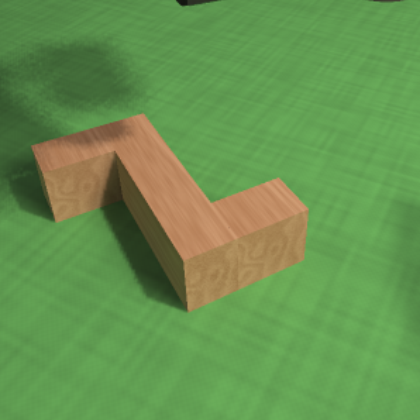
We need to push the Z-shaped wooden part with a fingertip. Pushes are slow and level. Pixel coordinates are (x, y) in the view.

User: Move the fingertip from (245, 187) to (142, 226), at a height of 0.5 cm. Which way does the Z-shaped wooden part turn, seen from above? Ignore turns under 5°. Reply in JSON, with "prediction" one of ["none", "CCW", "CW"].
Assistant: {"prediction": "none"}
